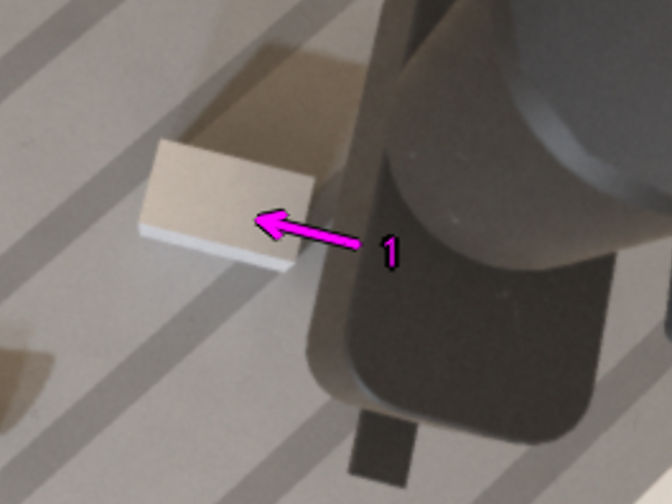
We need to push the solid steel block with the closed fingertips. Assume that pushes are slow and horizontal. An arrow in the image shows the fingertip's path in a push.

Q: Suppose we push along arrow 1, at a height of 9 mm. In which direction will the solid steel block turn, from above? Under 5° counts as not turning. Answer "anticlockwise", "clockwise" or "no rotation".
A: no rotation
